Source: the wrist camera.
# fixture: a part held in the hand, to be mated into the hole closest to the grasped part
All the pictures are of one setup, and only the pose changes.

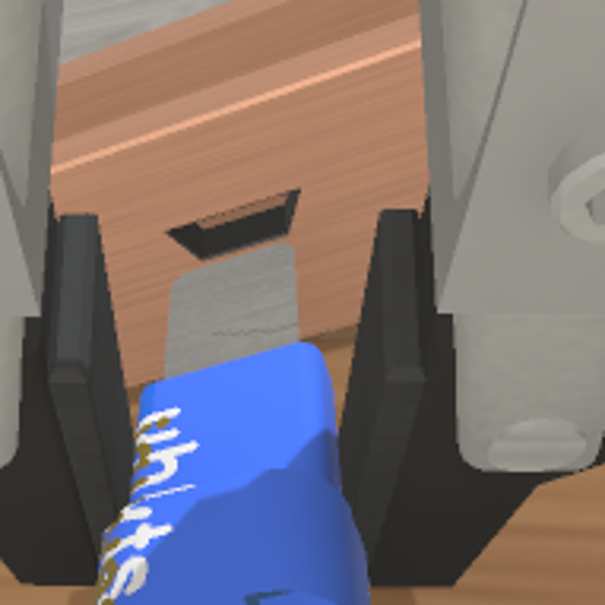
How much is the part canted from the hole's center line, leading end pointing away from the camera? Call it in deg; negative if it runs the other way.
0
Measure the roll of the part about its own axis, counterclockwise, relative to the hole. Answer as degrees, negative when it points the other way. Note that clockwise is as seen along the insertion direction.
0
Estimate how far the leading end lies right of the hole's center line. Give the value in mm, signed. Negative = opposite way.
-0.1
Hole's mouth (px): (238, 229)

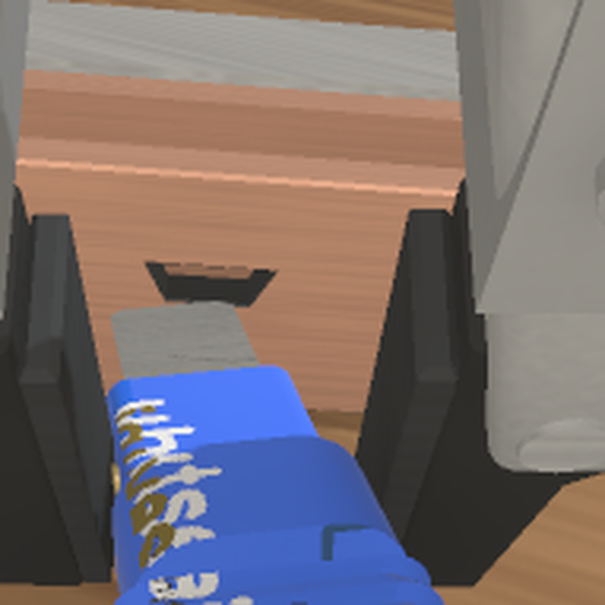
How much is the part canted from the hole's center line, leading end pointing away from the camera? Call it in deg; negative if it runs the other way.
6
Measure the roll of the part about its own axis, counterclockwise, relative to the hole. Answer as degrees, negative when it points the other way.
6
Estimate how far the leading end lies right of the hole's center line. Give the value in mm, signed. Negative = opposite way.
-3.6
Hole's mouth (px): (209, 285)

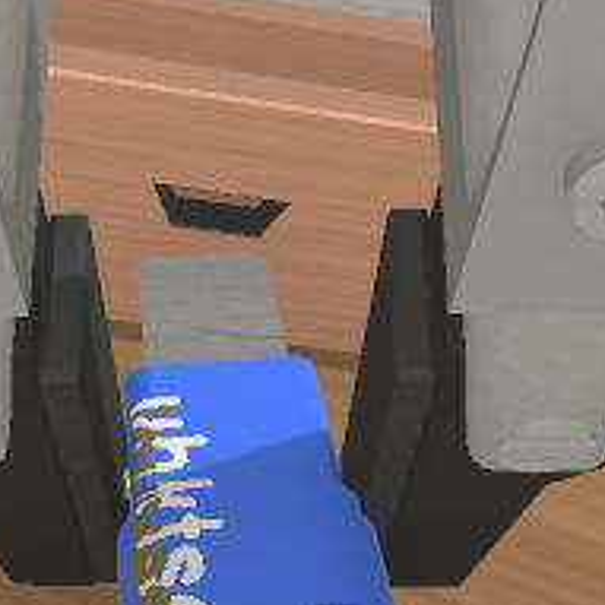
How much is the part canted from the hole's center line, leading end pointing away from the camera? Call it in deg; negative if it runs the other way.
-1
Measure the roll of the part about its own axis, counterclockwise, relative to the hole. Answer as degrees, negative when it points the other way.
10
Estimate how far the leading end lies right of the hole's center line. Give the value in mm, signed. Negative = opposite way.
-1.4
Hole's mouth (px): (218, 212)

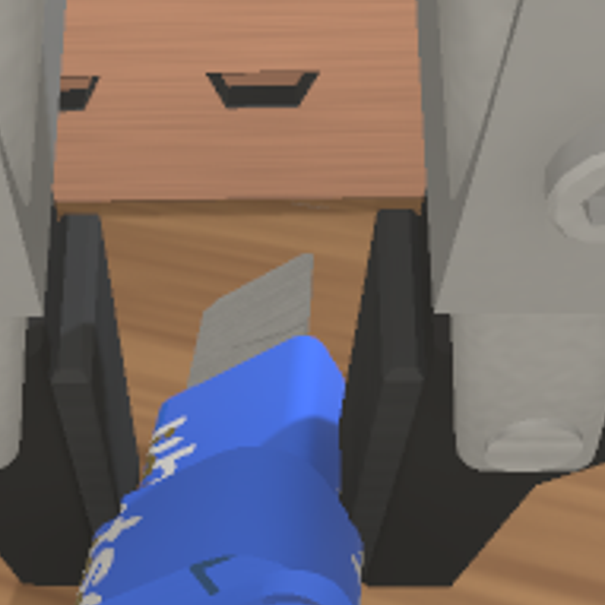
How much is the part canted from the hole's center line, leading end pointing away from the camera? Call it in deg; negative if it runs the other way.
4
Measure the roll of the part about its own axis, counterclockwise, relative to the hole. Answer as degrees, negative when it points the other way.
32
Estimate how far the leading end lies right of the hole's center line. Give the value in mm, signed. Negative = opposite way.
0.0
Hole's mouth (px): (262, 90)

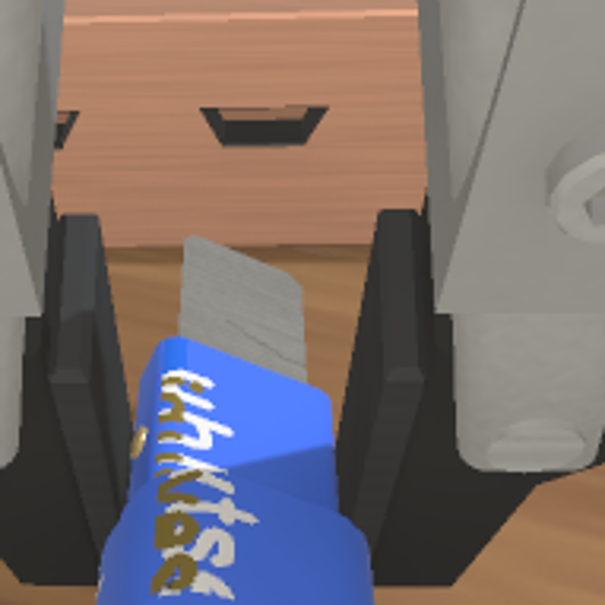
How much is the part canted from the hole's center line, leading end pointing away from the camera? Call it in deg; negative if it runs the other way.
0
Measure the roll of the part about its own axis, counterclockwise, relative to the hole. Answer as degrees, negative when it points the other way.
-25
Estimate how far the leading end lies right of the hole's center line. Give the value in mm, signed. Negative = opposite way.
-2.6
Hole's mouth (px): (263, 127)

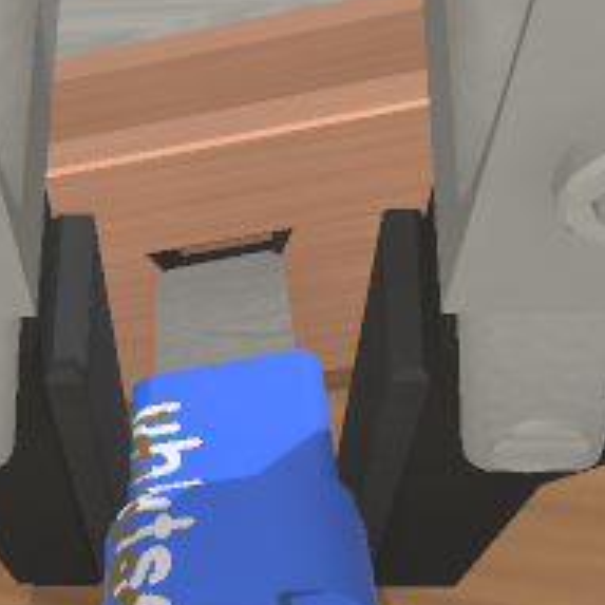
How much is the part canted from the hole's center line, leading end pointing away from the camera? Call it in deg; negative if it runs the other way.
1
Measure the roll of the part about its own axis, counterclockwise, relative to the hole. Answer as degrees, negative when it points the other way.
0
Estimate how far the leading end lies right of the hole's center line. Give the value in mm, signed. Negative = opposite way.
-0.1
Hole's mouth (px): (222, 262)

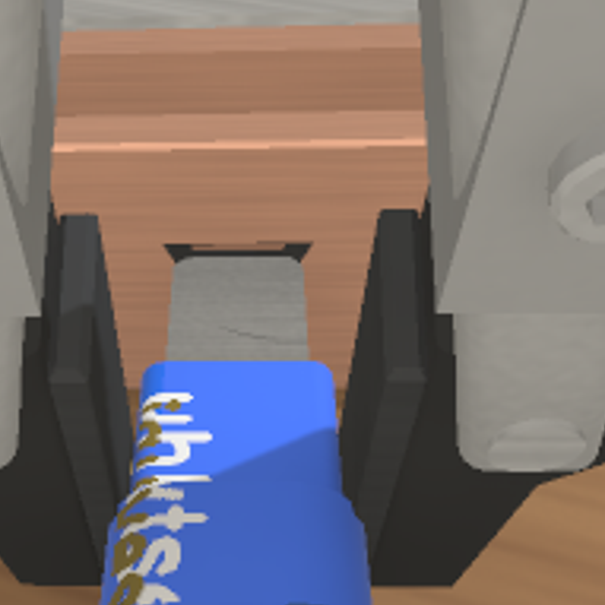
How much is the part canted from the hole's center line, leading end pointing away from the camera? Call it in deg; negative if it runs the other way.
0
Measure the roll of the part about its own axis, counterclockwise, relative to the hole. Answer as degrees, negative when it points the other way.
0
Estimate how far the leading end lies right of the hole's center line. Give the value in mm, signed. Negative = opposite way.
0.0
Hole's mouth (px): (237, 264)

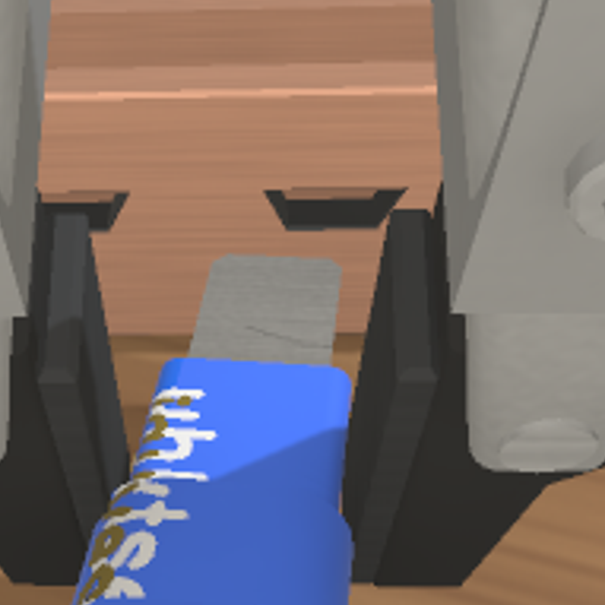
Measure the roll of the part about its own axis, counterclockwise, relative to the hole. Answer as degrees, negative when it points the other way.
0
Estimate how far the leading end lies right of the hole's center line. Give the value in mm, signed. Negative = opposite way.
-5.2
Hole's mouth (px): (333, 209)
